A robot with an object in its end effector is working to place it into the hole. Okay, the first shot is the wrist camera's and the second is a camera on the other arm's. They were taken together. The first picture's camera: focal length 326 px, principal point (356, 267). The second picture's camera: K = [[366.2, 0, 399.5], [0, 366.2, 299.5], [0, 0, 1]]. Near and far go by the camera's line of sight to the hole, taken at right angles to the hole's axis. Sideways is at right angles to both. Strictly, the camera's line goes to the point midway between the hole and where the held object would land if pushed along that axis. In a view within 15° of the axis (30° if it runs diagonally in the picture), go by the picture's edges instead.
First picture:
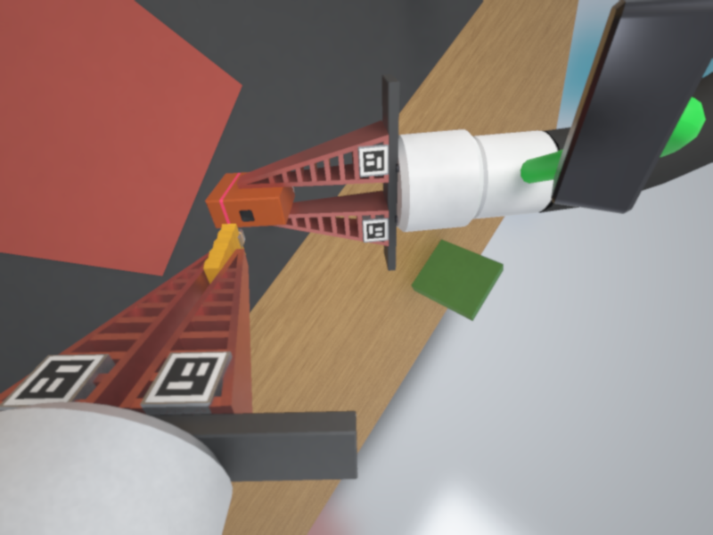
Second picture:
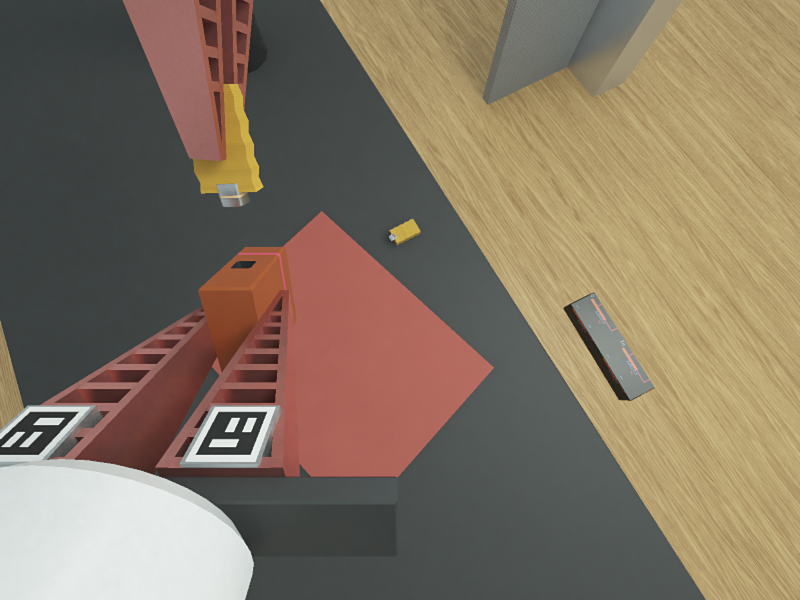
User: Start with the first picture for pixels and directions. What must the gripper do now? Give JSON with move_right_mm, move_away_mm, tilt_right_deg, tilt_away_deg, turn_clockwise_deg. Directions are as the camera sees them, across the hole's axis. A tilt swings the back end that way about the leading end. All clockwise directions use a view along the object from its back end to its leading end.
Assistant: {"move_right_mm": 0.3, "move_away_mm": 3.4, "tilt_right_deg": -4, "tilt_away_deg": 0, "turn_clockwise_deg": -3}
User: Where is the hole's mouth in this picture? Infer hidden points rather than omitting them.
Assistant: (246, 215)
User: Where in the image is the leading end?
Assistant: (236, 234)
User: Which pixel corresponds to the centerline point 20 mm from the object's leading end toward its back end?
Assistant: (227, 258)
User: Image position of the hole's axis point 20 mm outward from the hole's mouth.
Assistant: (237, 234)
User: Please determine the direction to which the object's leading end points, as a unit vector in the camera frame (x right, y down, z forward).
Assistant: [-0.05, -0.66, 0.75]
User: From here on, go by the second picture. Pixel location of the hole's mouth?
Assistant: (243, 264)
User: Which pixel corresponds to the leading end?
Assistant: (236, 204)
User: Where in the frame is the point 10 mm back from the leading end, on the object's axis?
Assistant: (228, 175)
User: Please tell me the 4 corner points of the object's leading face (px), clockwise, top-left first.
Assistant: (221, 207), (230, 201), (251, 200), (242, 206)
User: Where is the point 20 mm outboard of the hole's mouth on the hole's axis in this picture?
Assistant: (233, 215)
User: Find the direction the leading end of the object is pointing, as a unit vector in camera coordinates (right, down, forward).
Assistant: [0.04, 0.86, 0.51]
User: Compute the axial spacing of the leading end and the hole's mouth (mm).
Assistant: 24.7 mm
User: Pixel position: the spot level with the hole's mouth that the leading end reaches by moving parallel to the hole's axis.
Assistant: (249, 266)
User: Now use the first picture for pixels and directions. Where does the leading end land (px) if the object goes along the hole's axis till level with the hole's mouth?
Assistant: (248, 211)
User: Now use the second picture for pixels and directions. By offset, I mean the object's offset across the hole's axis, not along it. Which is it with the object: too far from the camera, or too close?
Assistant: Too close to the camera, 2.8 mm.
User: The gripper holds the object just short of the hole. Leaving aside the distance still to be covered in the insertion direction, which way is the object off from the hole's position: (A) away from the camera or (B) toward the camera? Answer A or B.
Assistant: B
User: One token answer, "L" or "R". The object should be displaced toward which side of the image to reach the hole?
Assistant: L
